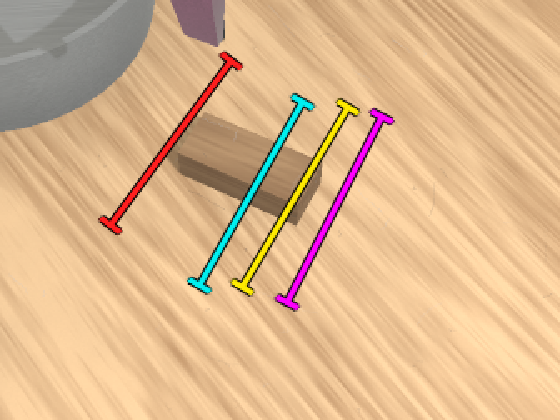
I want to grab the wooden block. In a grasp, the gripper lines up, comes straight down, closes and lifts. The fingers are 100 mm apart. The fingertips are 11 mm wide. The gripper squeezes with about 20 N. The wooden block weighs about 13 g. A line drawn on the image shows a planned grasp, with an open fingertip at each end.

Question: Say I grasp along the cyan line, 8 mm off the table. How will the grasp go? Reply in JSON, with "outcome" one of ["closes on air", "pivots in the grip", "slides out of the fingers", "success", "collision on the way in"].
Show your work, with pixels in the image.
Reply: Open fingertips: (199, 285) and (302, 102)
Way in: clear.
The fingers overlap it by 9 mm from their tips.
Width at the pads: 24 mm
Once gripped, the pads press on it head-on.
Weight: about 13 g
Center of mass: (249, 168), 6 mm horizontally from the middle of where it's gripped
The pads can hold that.
Answer: {"outcome": "success"}
